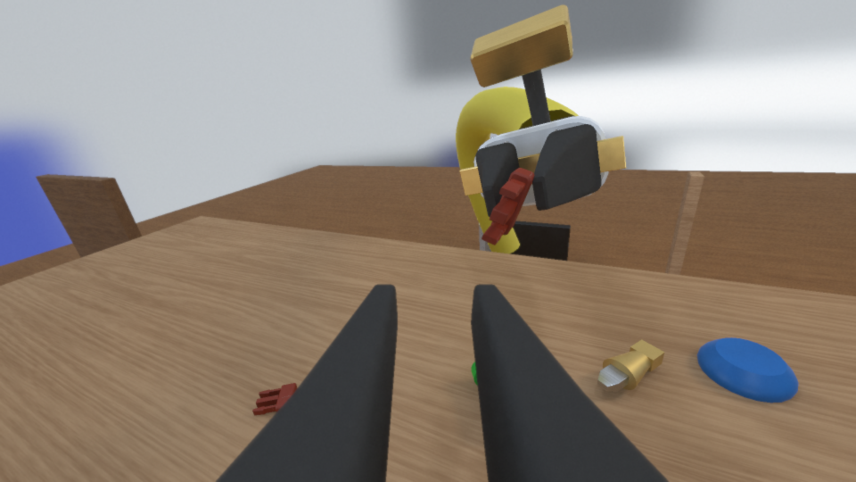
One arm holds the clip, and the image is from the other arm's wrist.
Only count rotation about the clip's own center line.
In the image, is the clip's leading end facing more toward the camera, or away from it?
toward

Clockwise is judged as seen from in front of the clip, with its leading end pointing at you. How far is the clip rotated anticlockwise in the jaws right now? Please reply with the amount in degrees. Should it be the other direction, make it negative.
-31.5
